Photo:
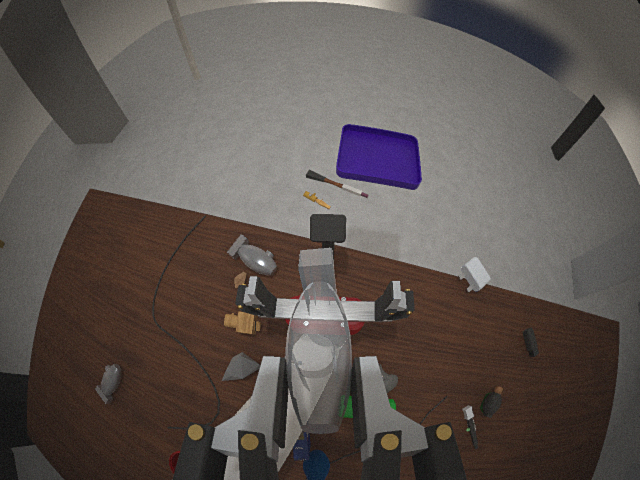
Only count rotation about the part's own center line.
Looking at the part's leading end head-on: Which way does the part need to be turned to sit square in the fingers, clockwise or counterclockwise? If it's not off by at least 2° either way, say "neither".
Counterclockwise
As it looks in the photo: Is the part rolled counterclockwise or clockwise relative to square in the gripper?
Counterclockwise
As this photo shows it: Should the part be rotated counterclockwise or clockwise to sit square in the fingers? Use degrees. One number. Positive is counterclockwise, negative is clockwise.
-6.5
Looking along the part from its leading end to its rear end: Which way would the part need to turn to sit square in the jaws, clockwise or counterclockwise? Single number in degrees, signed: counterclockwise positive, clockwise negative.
6.5
